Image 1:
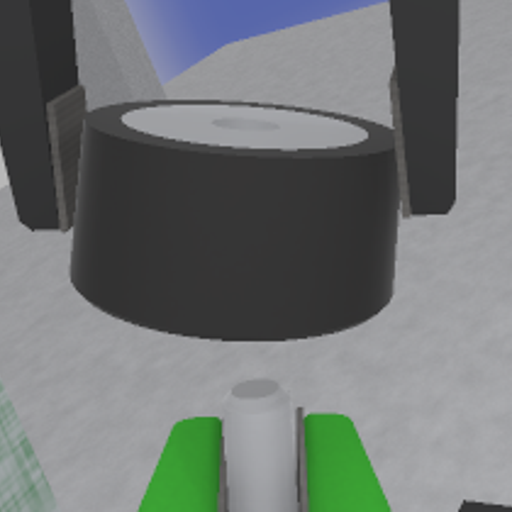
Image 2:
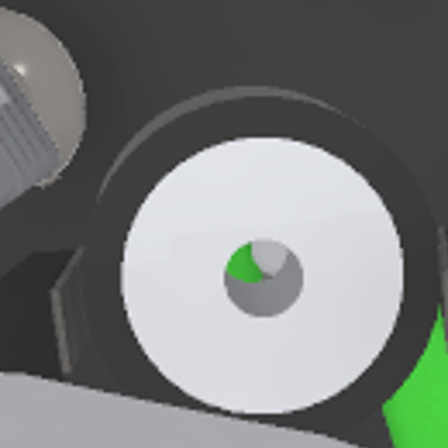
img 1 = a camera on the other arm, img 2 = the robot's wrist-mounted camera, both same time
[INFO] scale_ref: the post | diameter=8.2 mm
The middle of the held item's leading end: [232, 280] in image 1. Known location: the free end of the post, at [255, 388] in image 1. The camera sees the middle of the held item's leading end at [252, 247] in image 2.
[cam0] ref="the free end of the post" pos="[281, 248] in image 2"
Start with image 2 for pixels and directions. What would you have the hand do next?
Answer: Tilt the held item's tail end 9.1° left, pivoting on its leading end. Move the held item 2.6 mm right and 2.3 mm down in the image. Then guide it straight on.
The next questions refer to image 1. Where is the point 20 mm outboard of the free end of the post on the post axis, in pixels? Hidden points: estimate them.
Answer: [243, 217]
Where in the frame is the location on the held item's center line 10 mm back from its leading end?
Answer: [239, 198]
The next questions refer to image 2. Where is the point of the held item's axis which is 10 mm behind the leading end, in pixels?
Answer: [258, 263]
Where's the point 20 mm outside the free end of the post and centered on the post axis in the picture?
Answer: [268, 279]
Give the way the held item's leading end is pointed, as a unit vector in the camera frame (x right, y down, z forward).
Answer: [-0.22, -0.03, 0.97]
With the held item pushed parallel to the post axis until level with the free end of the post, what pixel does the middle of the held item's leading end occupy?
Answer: [261, 231]
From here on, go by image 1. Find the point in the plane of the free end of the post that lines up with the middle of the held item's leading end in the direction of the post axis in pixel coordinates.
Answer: [239, 380]
